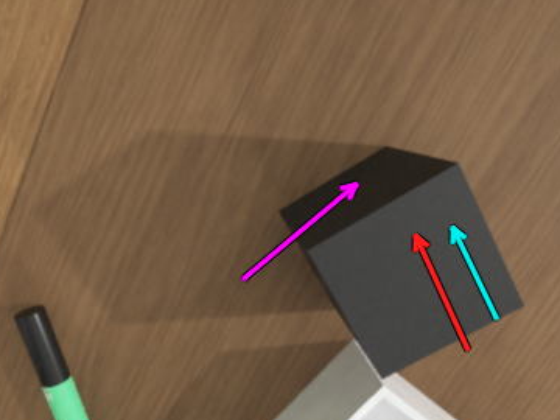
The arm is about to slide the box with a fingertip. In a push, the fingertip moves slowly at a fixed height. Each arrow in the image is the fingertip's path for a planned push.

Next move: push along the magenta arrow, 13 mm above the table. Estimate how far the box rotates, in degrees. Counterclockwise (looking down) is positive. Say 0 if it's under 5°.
-54
